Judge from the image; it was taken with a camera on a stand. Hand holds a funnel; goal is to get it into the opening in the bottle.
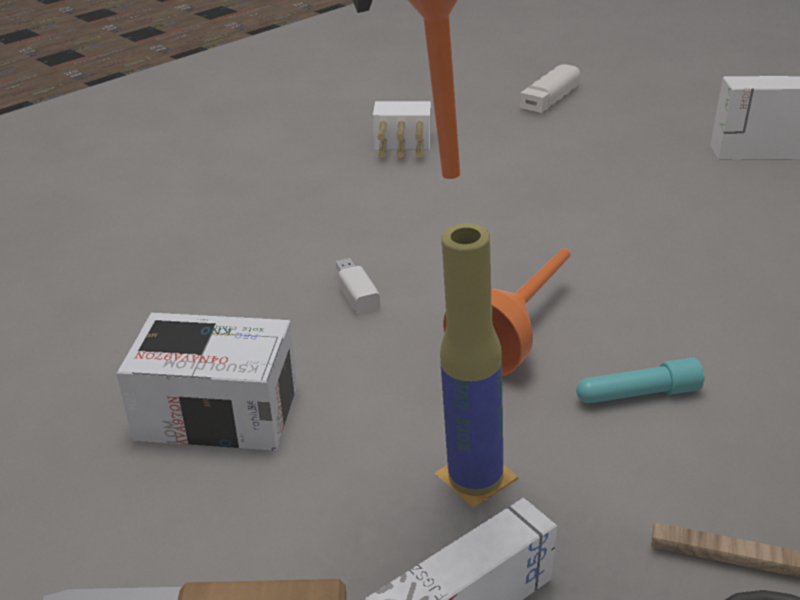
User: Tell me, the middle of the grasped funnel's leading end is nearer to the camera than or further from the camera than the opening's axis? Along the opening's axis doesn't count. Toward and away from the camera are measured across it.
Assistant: Nearer
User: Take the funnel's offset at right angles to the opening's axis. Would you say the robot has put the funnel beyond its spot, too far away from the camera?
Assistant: No
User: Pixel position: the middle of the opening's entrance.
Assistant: [465, 235]
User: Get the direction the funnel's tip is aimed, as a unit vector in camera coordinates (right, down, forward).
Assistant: [0.11, 0.80, 0.59]
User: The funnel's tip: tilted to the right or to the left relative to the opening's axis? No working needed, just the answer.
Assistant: Right
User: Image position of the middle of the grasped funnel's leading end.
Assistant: [451, 174]
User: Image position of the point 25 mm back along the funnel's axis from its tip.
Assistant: [444, 98]
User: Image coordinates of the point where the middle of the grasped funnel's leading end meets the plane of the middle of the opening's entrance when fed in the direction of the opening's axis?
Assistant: [454, 242]
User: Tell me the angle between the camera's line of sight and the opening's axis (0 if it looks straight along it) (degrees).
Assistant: 56 degrees
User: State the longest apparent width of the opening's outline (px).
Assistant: 30 px
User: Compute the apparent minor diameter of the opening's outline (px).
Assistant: 17 px
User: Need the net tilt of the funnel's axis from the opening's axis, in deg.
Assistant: 2 degrees
